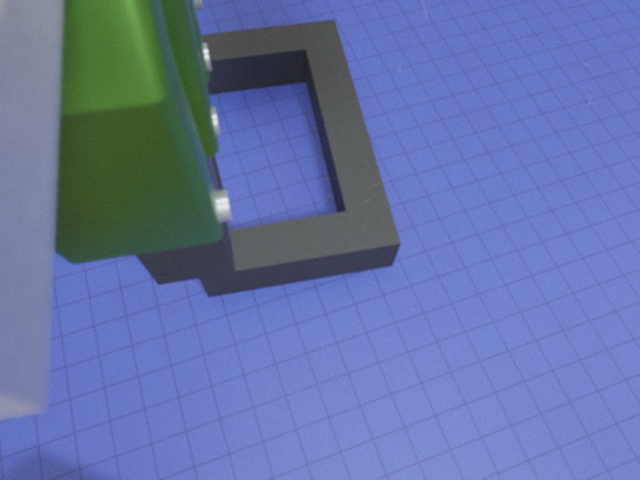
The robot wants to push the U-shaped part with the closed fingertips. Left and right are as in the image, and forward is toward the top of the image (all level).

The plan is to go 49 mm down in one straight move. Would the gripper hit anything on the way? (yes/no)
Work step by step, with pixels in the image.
Path of the gripper's tip: [192, 237] to [221, 305]
Height above the table: 53 mm to 4 mm
After 36 mm, a finger hits the U-shaped part at [241, 270].
Answer: yes
